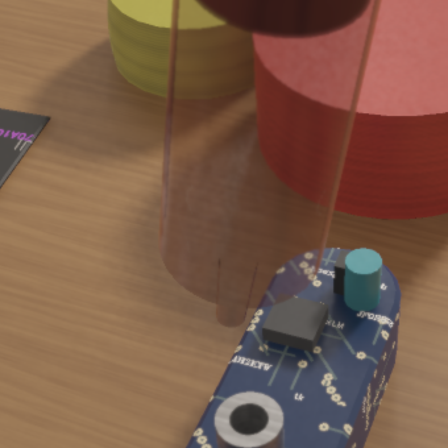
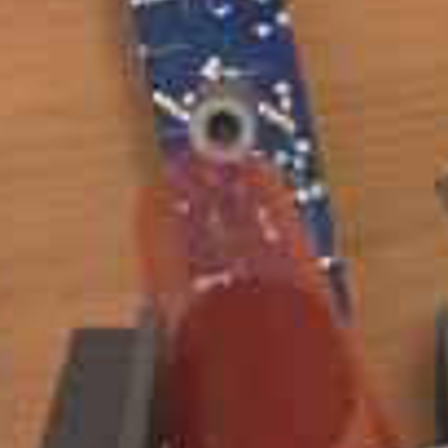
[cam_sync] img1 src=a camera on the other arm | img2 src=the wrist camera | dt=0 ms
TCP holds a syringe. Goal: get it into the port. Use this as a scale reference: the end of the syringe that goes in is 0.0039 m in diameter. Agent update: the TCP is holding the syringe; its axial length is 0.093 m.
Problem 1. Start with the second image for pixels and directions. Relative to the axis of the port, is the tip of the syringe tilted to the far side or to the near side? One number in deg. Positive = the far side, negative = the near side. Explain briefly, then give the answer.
Tip at (201, 180)
50 mm back along its center line: (267, 407)
If it were straight, that would be at (158, 416)
The difference has a component of 21.8 px to the near side
At about 12.23 px/mm, that's 21.8 / 12.23 = 1.8 mm
Its tail end leans asin(1.8 / 50) = 2° that way, so its tip points to the far side
Answer: 2
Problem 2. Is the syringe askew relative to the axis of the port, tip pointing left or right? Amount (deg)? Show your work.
Tip at (201, 180)
50 mm back along its center line: (267, 407)
If it were straight, that would be at (158, 416)
The difference has a component of 105.7 px right
At about 13.07 px/mm, that's 105.7 / 13.07 = 8.1 mm
Its tail end leans asin(8.1 / 50) = 9° that way, so its tip points left
Answer: 9° left
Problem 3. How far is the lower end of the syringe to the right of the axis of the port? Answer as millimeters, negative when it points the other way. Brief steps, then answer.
Tip at (201, 180), port at (222, 129)
Gap along the axis ≈ 17.1 mm
Pushed straight in, it lands at (211, 129)
Its miss has a component of 11.2 px left
Scale that way ≈ 8.27 px/mm
Offset = 11.2 / 8.27 = 1.4 mm
Answer: -1.4
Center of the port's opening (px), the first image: (248, 419)
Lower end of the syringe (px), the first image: (230, 315)
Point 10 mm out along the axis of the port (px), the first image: (244, 363)
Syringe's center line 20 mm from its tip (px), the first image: (249, 184)
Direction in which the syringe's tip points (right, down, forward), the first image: [-0.11, 0.65, 0.75]
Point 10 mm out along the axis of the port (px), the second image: (218, 158)
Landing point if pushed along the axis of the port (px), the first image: (238, 414)
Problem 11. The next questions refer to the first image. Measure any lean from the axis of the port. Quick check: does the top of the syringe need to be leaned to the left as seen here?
Yes.
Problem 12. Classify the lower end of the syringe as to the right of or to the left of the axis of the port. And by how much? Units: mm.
1.1 mm left
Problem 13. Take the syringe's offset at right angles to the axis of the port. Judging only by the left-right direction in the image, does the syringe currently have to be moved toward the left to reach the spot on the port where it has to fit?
No
